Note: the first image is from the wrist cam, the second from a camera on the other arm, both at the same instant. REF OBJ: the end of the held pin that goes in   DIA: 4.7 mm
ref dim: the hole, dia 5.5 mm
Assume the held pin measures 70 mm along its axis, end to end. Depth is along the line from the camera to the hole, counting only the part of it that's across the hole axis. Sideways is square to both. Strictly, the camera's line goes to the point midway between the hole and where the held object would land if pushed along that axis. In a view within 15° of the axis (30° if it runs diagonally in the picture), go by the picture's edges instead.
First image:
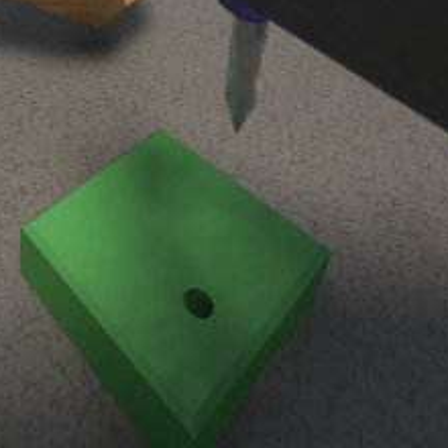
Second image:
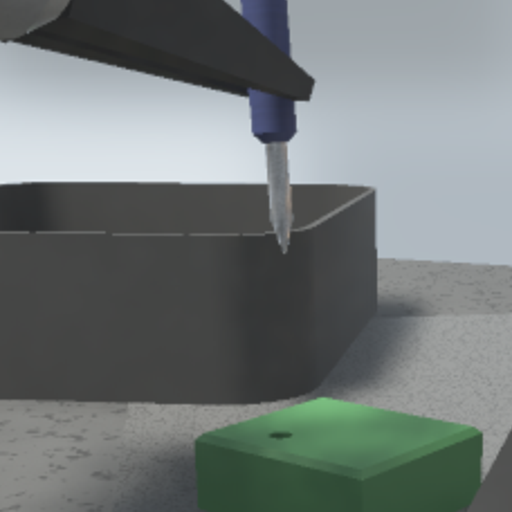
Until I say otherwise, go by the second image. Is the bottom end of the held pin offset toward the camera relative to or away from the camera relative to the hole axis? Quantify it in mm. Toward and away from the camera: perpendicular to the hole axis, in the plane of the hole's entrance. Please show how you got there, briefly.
The second image: bottom at (284, 253), hole at (280, 435)
The first image: bottom at (236, 130), hole at (198, 303)
Let g be the gap along the axis, d the offset away from the second image's camera, and s the offset to the right in the second image
s ≈ 2.3 mm
In the second image it looks 39.1 mm out along the axis: 0.96 g + 0.27 d = 39.1
In the first image it looks -0.3 mm across the axis (right is positive): -0.94 d - 0.35 s = -0.3
Solving: g = 40.9 mm, d = -0.5 mm
Answer: toward, 0.5 mm
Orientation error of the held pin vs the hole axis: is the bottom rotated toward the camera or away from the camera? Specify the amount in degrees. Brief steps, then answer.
If it were straight, the held pin would be seen about 83° from end-on
It's seen about 88° from end-on
Its top leans 88 - 83 = 5° away from the camera, so its bottom points toward the camera
Answer: toward, 5°
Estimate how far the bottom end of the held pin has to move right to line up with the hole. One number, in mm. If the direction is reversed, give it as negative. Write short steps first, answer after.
Bottom at (284, 253), hole at (280, 435)
Gap along the axis ≈ 40.8 mm
Pushed straight in, it lands at (290, 435)
Its miss has a component of 10.2 px right
Scale that way ≈ 4.44 px/mm
Offset = 10.2 / 4.44 = 2.3 mm
Answer: -2.3
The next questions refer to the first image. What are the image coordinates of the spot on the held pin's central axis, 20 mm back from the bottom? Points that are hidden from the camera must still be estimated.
(249, 28)
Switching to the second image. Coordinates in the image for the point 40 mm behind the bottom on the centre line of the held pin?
(268, 56)
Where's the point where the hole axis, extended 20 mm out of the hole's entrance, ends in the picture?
(277, 348)
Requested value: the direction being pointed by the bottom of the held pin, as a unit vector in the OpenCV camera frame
[0.06, 0.97, 0.25]
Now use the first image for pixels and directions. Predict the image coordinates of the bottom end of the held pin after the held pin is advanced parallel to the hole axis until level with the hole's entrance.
(199, 290)
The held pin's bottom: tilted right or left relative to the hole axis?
right
